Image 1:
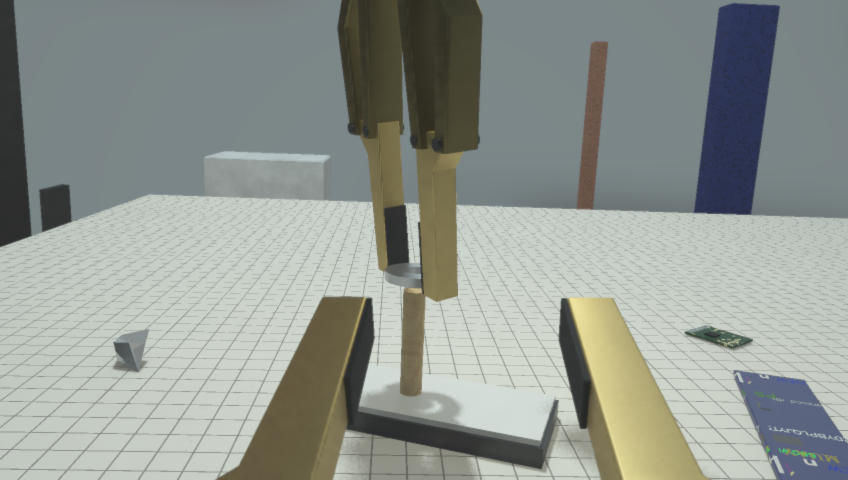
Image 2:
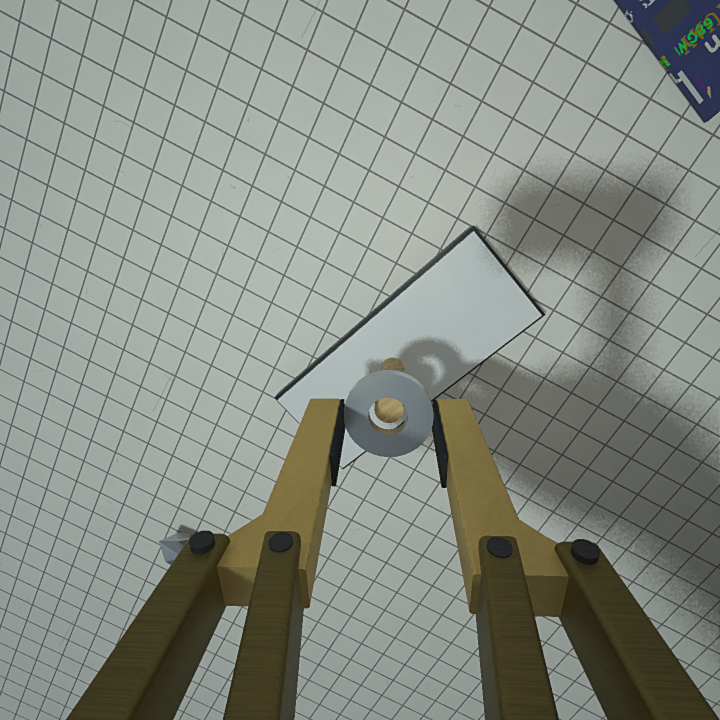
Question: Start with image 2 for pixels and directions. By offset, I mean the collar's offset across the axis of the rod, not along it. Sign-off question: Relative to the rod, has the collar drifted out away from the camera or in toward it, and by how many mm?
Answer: In toward the camera, 1.2 mm
